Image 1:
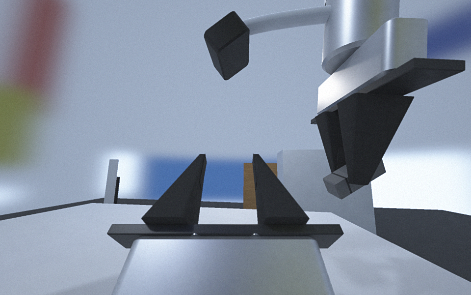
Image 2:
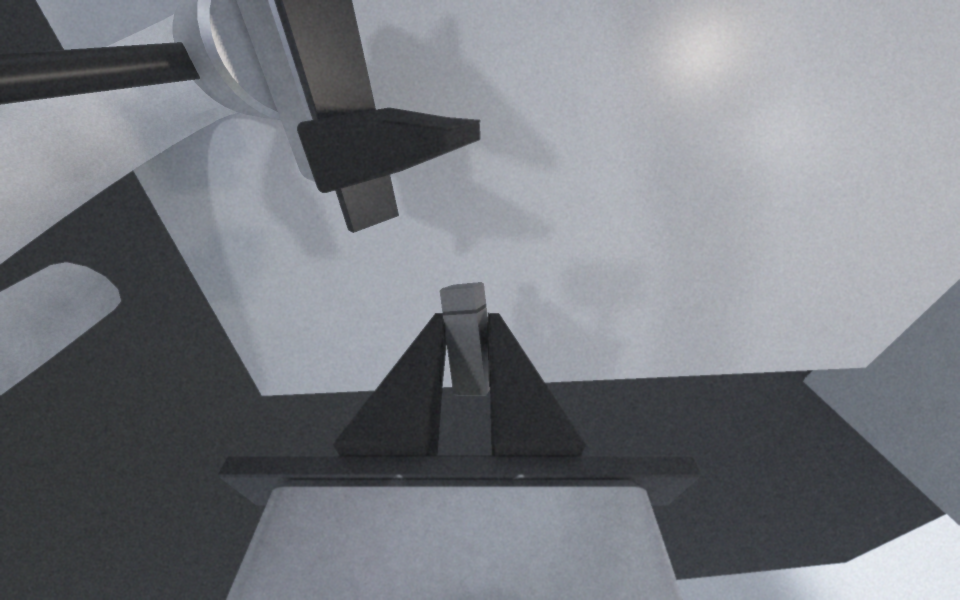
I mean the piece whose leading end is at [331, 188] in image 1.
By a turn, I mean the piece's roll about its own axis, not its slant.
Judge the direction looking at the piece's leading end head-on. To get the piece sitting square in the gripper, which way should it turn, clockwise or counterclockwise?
Counterclockwise
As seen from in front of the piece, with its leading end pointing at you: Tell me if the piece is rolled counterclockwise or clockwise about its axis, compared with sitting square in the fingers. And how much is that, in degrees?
Clockwise, 17°
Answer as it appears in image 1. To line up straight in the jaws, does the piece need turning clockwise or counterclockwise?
Counterclockwise
